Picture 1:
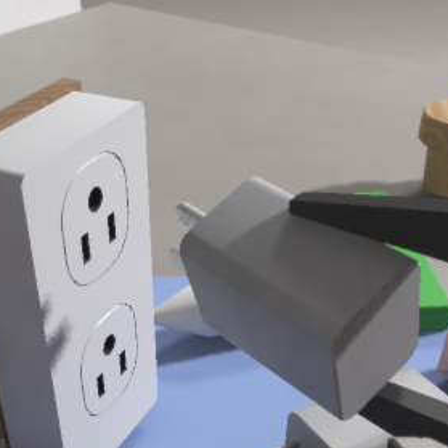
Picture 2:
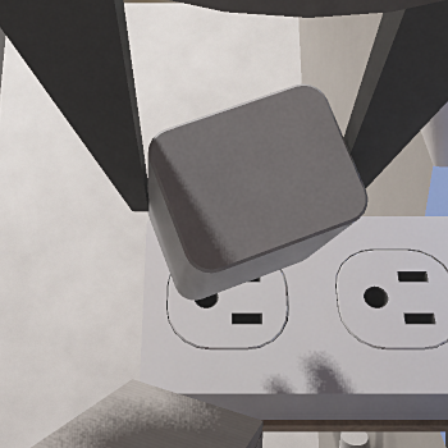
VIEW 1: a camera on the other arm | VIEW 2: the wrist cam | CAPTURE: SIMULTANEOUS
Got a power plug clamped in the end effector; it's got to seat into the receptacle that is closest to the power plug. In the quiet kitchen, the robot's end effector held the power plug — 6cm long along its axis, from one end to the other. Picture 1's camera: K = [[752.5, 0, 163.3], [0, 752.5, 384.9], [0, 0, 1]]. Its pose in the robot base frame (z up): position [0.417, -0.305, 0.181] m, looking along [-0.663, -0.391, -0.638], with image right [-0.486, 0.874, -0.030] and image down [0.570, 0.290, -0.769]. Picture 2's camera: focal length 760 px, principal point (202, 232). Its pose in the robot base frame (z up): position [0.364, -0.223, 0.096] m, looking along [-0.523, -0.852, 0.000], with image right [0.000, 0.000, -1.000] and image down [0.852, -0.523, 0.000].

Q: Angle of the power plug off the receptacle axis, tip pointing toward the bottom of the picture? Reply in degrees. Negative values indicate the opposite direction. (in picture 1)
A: -14.2
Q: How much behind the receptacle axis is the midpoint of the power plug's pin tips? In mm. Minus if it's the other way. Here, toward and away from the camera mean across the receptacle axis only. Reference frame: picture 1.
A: 2.6
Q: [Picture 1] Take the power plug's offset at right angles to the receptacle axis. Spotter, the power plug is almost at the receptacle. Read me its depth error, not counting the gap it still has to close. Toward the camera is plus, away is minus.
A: -2.6 mm
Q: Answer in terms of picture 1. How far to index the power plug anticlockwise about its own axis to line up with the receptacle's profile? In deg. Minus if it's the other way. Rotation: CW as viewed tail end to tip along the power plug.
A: -21.6
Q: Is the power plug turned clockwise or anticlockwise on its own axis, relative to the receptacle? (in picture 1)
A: Anticlockwise
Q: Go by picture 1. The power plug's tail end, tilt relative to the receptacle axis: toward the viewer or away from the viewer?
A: Toward
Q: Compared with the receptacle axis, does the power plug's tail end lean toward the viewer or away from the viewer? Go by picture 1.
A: Toward
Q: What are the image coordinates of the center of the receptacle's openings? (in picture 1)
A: (97, 220)
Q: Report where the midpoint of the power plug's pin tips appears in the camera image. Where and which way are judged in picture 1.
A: (185, 227)
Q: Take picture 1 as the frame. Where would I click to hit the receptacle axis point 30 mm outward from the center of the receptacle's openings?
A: (199, 245)
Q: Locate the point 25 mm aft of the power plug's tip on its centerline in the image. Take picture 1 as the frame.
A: (257, 271)
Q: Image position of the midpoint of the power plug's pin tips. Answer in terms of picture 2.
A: (223, 239)
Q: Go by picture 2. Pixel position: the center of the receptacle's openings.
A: (227, 297)
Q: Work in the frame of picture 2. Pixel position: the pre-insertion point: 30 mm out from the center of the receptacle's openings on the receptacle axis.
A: (231, 241)
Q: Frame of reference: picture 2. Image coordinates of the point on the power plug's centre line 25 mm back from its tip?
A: (234, 218)
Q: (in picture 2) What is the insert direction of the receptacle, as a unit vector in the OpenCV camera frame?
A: [0.00, 0.52, 0.85]
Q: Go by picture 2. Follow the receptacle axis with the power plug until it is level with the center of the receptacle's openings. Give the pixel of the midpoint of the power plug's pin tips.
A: (221, 284)
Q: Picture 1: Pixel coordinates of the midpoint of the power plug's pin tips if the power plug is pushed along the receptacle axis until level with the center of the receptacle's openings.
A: (105, 208)
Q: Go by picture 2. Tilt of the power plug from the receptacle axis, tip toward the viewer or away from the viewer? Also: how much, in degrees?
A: 20.2° away
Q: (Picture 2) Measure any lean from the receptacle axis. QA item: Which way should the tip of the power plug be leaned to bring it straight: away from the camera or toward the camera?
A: The tip should be leaned 20.2° toward the camera.
